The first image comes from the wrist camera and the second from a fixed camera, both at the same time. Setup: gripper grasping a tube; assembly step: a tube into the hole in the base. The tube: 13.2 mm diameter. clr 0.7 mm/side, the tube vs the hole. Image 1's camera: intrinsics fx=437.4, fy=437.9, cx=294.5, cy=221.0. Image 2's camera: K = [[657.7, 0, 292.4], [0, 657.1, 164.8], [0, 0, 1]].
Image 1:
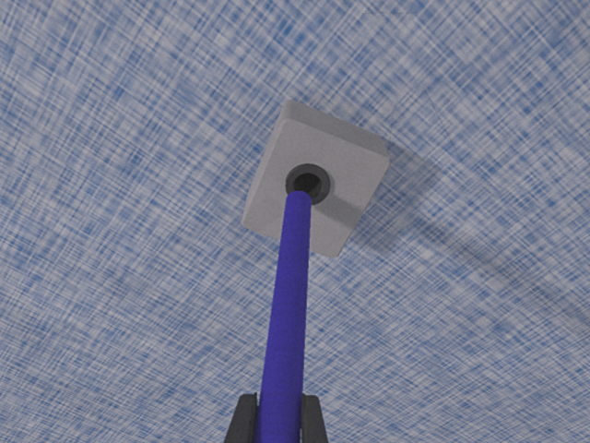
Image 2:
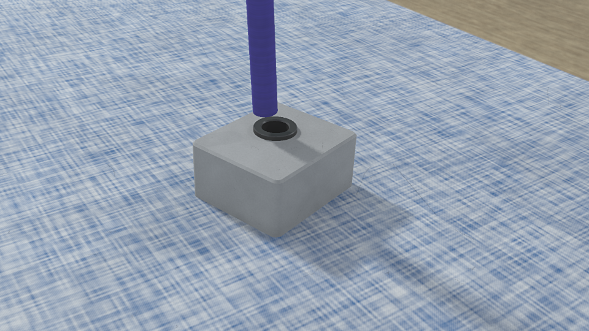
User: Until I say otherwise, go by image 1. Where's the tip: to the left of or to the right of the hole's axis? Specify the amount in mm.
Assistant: left, 4.7 mm

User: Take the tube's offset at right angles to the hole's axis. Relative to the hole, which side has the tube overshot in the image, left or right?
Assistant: Left

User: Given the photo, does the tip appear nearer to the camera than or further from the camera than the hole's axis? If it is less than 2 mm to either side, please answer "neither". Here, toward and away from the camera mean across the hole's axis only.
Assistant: further

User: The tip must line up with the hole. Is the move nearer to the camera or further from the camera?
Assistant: nearer

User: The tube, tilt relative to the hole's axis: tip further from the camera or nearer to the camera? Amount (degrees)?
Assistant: nearer, 4°

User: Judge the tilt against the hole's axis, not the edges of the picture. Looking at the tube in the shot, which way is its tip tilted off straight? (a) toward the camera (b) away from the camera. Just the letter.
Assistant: a

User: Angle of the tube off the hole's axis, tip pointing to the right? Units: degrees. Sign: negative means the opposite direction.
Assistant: +2

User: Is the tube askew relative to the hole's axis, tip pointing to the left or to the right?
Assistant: right
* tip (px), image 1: (298, 201)
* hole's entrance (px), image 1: (307, 186)
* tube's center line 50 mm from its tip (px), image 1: (292, 268)
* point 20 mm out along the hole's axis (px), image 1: (307, 205)
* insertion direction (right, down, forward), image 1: [0.02, -0.53, 0.85]
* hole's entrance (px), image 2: (275, 126)
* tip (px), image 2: (265, 110)
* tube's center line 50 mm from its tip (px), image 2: (260, 20)
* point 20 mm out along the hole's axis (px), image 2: (276, 92)
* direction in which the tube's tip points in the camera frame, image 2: [0.02, 0.82, 0.57]
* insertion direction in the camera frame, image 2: [-0.04, 0.86, 0.51]
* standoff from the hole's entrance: 9.9 mm
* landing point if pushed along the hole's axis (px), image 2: (264, 127)
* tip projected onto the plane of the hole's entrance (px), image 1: (298, 192)

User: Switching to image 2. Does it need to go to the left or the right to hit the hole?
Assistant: right

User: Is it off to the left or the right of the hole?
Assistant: left

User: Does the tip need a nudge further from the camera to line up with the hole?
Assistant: yes
